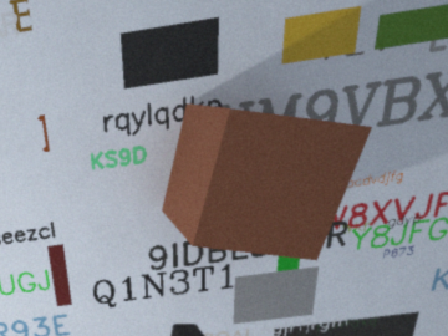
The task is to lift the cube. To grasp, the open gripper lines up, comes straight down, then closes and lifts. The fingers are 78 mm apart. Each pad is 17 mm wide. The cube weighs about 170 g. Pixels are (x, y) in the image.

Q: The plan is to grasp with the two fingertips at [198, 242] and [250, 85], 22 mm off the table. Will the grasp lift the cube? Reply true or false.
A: true
